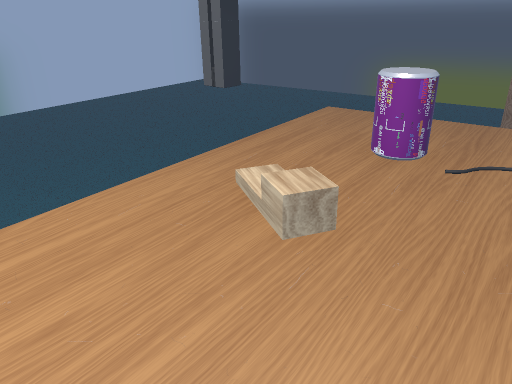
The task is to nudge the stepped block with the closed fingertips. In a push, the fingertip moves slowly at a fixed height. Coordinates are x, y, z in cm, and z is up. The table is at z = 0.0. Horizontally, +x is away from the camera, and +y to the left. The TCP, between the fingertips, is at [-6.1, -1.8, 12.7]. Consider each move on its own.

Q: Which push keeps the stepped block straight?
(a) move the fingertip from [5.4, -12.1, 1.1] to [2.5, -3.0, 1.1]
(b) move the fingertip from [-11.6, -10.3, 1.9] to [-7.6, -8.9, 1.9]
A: (b)
